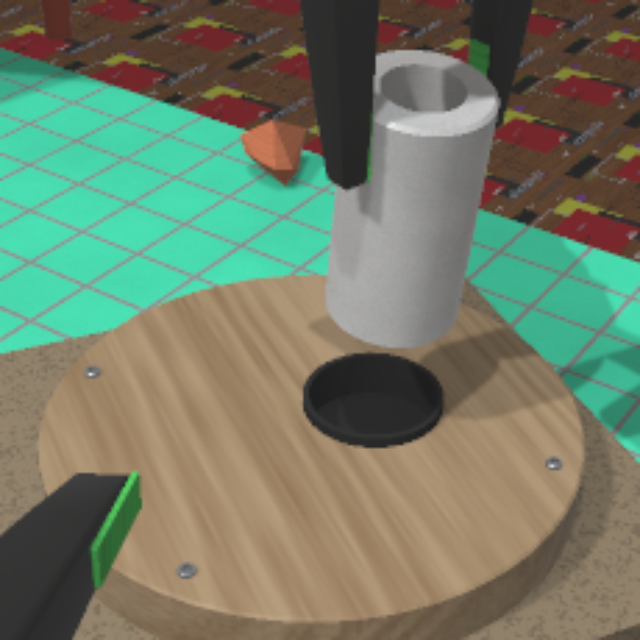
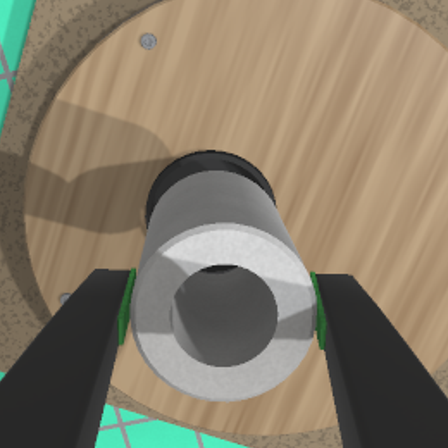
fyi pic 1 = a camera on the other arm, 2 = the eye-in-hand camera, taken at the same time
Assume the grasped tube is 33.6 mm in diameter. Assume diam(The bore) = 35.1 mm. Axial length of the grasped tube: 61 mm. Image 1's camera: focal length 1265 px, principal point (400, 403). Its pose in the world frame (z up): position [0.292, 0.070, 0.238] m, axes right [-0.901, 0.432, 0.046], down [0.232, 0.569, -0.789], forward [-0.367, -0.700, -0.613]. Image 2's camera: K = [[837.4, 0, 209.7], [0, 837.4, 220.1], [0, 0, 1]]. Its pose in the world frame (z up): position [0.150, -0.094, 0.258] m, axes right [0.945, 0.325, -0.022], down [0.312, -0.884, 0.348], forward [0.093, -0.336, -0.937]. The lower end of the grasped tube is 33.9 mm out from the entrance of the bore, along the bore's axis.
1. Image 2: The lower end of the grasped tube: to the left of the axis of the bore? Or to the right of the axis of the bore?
right

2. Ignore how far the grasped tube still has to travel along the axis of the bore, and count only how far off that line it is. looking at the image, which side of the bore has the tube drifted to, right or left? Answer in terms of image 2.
right

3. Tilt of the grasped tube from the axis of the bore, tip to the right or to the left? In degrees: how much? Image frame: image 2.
left, 2.0°

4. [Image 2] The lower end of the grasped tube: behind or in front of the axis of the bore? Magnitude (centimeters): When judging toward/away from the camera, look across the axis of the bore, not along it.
in front, 0.71 cm

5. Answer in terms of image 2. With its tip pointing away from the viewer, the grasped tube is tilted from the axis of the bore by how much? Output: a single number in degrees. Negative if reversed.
8.3
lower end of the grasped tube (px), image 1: (392, 301)
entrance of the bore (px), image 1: (373, 393)
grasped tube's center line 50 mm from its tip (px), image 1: (417, 132)
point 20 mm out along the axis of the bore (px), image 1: (376, 332)
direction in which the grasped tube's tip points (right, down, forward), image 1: [-0.12, 0.70, 0.71]
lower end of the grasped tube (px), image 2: (215, 237)
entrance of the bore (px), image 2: (210, 216)
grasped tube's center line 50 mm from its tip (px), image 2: (221, 297)
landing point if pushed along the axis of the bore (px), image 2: (217, 193)
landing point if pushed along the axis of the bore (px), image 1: (386, 408)

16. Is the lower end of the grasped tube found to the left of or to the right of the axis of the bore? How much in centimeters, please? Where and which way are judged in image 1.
right, 0.37 cm

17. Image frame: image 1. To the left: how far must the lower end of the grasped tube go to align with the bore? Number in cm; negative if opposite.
0.37

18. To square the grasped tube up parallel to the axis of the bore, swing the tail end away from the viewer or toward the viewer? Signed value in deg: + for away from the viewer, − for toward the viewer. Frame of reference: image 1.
7.4
